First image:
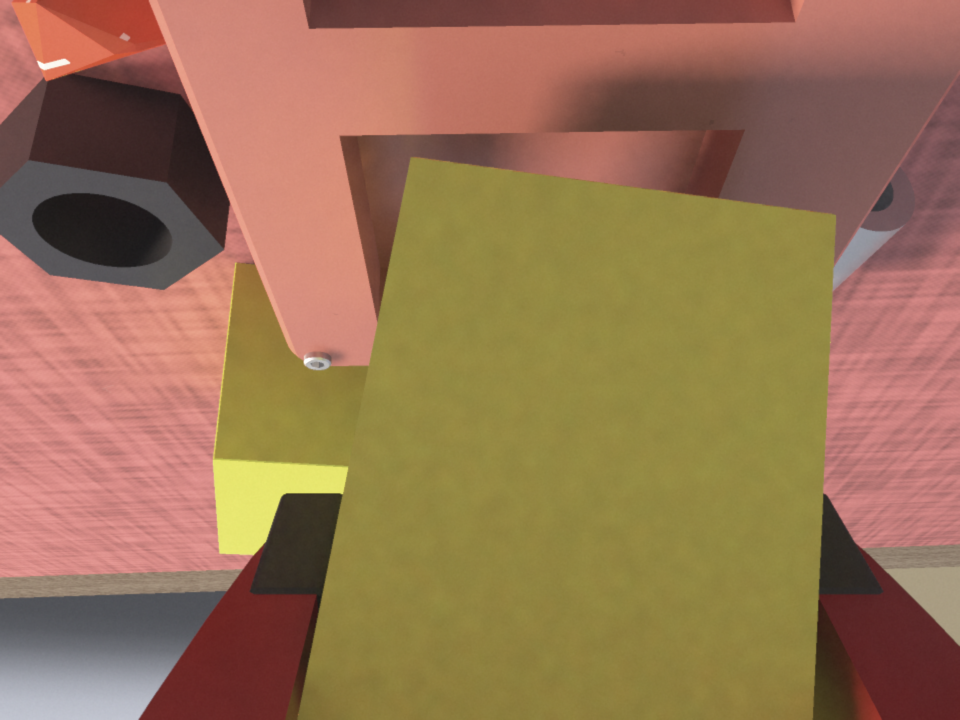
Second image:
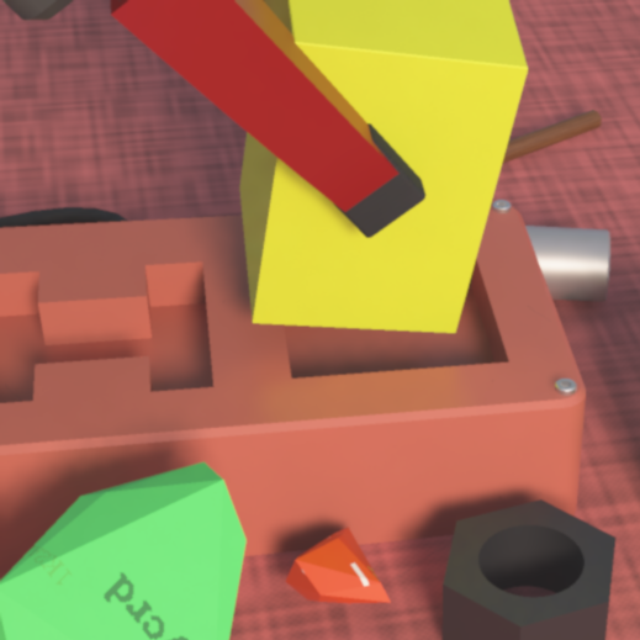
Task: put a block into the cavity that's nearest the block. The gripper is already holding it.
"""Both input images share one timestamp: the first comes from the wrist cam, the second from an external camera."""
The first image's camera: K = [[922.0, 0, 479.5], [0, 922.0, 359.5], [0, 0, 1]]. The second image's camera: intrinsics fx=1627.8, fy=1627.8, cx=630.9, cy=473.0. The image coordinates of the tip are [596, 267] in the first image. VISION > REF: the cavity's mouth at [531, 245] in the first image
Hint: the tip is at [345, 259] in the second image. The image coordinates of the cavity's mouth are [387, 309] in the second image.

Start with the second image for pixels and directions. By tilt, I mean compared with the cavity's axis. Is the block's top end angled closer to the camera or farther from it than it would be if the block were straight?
It's angled closer to the camera.
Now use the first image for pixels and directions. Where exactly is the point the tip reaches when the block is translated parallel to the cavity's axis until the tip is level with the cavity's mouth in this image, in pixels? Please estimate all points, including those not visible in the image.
[591, 208]
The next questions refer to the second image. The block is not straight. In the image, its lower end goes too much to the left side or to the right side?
left
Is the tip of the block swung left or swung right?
It's swung left.
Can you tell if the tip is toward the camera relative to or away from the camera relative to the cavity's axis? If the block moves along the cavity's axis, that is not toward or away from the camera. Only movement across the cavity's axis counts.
Away
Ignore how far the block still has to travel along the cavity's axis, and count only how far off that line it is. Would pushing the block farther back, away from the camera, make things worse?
Yes
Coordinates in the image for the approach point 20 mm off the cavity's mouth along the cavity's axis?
[387, 243]
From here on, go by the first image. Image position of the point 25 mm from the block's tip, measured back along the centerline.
[575, 435]
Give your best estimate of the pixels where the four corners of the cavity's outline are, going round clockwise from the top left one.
[339, 135], [745, 129], [669, 323], [378, 328]
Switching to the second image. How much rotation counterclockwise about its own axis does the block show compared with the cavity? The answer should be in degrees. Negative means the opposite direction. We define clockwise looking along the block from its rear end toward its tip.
0
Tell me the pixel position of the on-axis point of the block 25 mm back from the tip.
[360, 184]
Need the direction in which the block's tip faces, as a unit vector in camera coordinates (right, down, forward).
[-0.27, 0.65, 0.71]
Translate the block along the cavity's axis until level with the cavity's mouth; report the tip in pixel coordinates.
[346, 293]
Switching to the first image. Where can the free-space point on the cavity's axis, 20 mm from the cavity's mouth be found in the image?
[537, 357]
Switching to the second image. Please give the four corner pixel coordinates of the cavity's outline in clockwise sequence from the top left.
[273, 259], [473, 248], [509, 362], [291, 378]
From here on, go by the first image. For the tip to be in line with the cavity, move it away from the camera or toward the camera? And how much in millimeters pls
8.6 mm away
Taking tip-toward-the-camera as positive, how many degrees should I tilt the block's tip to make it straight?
-8 degrees
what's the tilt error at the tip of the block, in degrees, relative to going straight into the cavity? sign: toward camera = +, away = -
+8°
